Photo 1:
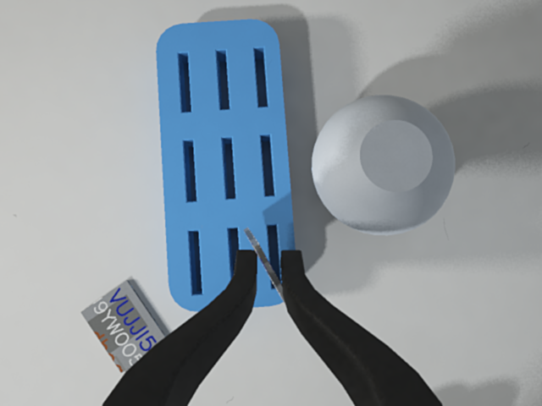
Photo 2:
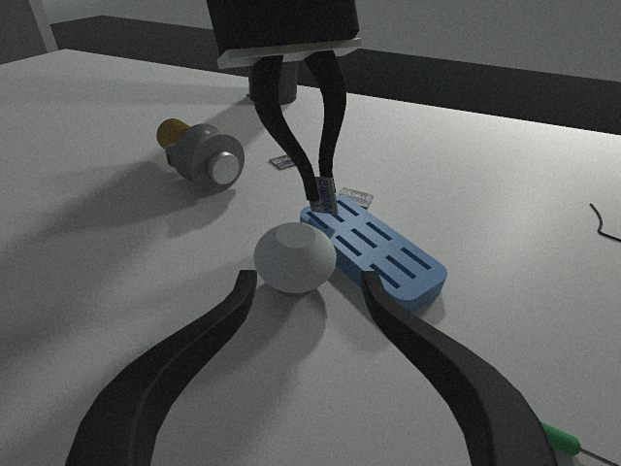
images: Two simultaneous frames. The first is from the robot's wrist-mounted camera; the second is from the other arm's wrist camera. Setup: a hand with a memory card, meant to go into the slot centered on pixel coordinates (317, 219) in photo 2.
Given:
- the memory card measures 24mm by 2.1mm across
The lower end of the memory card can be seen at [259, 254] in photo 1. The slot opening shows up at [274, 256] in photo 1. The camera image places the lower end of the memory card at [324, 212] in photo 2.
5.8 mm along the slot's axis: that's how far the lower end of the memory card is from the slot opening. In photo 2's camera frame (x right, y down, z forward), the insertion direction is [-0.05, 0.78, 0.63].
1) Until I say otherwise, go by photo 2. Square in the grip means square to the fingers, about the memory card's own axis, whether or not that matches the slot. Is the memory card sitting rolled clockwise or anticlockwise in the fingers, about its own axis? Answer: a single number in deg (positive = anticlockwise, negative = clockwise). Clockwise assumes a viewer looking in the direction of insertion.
29

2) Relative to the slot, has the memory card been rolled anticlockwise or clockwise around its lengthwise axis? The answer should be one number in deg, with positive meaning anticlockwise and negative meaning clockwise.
25

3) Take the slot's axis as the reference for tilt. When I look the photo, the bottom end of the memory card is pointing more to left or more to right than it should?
right

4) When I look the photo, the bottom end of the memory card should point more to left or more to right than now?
left

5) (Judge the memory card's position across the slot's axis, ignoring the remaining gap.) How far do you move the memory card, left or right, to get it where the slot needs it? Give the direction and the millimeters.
5 mm left

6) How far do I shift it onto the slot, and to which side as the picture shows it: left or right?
5 mm to the left

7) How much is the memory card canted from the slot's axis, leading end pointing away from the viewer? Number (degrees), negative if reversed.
-4

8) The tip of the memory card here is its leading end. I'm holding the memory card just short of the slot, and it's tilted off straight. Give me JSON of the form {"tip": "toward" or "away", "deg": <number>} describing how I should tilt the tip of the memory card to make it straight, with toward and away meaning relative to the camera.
{"tip": "away", "deg": 4}

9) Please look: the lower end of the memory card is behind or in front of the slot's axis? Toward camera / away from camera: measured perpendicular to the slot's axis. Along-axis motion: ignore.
Behind
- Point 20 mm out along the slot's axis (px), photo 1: [275, 257]
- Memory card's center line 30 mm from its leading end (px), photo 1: [272, 274]
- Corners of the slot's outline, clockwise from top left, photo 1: [267, 225], [277, 224], [281, 287], [271, 288]
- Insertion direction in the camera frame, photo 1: [-0.01, 0.09, 1.00]
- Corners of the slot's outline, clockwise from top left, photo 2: [306, 212], [310, 211], [329, 227], [325, 228]
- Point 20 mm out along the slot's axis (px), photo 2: [319, 199]
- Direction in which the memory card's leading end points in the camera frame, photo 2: [0.18, 0.82, 0.54]
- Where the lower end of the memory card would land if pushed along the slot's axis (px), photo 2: [324, 218]
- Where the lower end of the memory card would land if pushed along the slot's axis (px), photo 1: [259, 253]

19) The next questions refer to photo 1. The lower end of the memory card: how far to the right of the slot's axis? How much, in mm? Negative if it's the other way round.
-6

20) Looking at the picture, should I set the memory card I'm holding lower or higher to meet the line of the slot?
lower

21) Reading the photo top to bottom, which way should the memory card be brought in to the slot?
Toward the bottom
